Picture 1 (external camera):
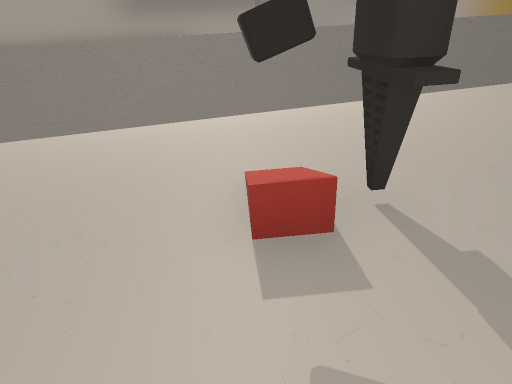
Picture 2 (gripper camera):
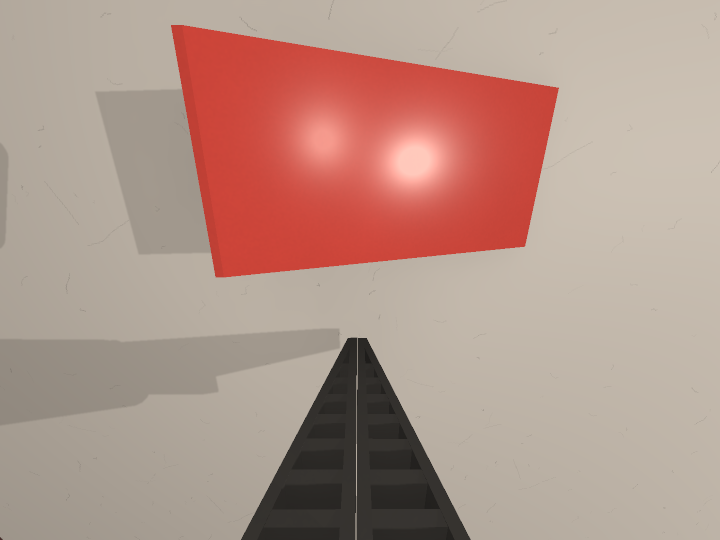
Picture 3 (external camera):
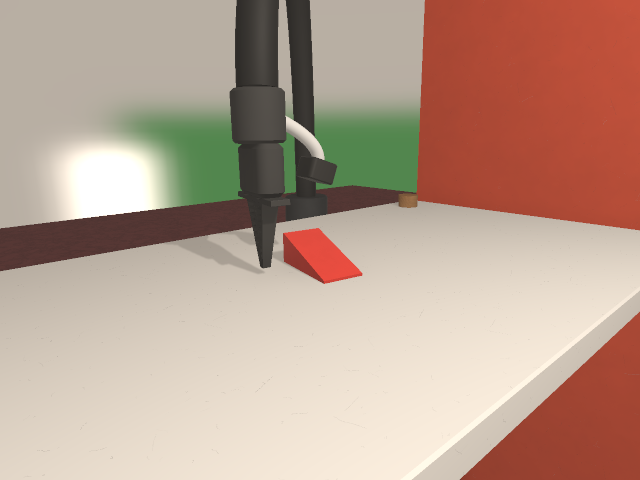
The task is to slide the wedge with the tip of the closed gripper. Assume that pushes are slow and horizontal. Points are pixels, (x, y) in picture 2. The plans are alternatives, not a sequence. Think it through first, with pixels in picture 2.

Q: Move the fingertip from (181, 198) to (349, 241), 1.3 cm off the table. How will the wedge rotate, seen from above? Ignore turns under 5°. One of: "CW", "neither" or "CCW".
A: Center of mass: (357, 172)
Looking along the push, its line passes 2.0 cm right of the center of mass.
Pushing on the right turns it counterclockwise.
Answer: CCW

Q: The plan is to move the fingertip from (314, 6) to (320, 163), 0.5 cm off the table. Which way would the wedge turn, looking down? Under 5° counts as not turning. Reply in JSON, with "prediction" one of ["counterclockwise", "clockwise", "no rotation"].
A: Center of mass: (357, 172)
Looking along the push, its line passes 1.2 cm right of the center of mass.
Pushing on the right turns it counterclockwise.
Answer: {"prediction": "counterclockwise"}

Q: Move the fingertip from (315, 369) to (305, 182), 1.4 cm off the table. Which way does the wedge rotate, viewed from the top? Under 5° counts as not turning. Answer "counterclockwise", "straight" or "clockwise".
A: Center of mass: (357, 172)
Looking along the push, its line passes 1.5 cm left of the center of mass.
Pushing on the left turns it clockwise.
Answer: clockwise

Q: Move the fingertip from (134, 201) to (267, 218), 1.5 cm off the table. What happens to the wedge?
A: Center of mass: (357, 172)
Looking along the push, its line passes 1.6 cm right of the center of mass.
Pushing on the right turns it counterclockwise.
Answer: It slides, and turns counterclockwise by about 5° (seen from above).

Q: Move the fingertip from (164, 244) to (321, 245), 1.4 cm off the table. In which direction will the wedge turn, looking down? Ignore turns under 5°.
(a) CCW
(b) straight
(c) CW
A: Center of mass: (357, 172)
Looking along the push, its line passes 2.2 cm right of the center of mass.
Pushing on the right turns it counterclockwise.
Answer: a
